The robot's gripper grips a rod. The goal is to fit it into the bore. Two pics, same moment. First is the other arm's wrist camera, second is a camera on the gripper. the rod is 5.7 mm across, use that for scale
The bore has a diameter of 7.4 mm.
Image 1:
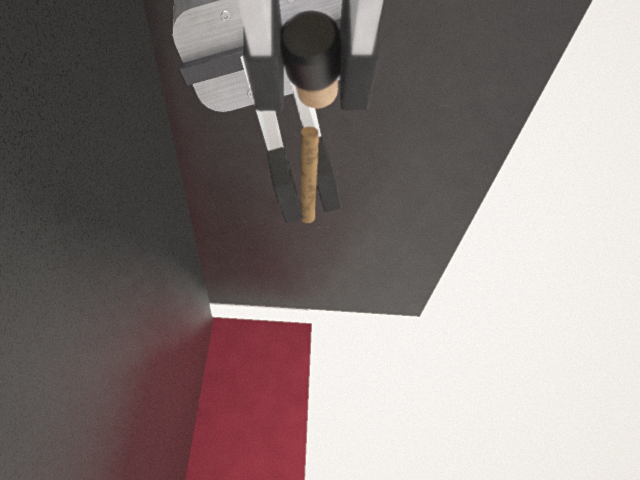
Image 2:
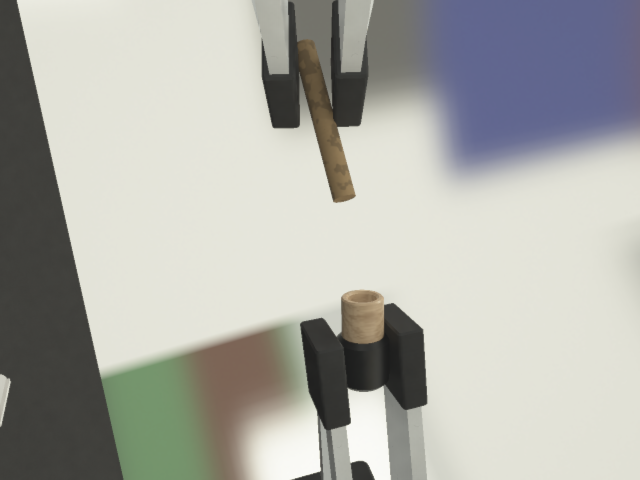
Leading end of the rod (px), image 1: (309, 131)
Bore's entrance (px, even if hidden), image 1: (317, 90)
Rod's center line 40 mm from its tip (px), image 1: (307, 214)
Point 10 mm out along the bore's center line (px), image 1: (320, 108)
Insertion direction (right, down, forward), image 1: [-0.08, -0.22, -0.97]
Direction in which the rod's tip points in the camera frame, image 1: [0.04, -0.63, -0.78]
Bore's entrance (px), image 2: (362, 296)
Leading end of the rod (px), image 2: (344, 198)
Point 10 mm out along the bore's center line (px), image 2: (362, 259)
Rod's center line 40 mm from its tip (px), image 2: (305, 51)
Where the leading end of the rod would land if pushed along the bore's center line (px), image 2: (345, 298)
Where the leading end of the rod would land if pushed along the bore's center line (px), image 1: (300, 90)
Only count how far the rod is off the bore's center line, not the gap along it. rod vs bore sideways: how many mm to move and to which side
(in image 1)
4.4 mm, right
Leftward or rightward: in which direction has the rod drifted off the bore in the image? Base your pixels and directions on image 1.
Leftward
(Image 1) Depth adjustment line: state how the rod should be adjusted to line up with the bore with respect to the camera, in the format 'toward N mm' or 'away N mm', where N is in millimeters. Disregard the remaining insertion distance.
toward 1.0 mm
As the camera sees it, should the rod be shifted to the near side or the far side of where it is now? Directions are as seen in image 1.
the near side
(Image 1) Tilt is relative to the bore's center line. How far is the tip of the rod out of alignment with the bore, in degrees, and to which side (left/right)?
10 degrees, right
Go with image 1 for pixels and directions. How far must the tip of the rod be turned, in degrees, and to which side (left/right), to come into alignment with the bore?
10 degrees, left
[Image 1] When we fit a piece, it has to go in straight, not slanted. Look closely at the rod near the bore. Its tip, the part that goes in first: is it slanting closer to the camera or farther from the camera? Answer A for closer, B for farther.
B
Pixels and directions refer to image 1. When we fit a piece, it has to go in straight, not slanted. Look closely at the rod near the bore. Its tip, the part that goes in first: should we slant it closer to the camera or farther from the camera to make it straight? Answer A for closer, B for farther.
A
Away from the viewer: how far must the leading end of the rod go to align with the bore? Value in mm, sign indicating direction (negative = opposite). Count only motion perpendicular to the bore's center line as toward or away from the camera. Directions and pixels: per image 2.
+1.6
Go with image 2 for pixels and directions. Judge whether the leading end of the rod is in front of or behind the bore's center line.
In front
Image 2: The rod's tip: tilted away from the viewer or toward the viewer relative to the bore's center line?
Toward
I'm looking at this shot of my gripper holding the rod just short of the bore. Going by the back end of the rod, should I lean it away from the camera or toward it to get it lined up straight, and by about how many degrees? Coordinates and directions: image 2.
Toward the camera, 23°
